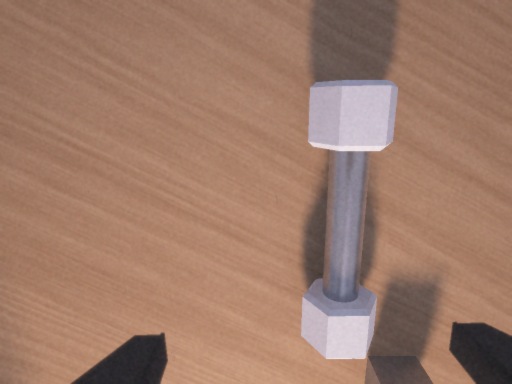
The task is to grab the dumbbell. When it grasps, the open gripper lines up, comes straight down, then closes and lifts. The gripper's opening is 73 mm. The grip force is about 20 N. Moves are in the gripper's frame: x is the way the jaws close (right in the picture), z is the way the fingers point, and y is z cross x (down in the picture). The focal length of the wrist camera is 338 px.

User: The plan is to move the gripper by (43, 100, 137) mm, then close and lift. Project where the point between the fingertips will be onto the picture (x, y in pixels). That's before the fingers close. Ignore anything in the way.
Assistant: (336, 327)

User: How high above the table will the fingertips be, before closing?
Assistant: 16 mm

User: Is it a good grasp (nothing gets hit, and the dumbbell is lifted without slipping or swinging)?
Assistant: No.
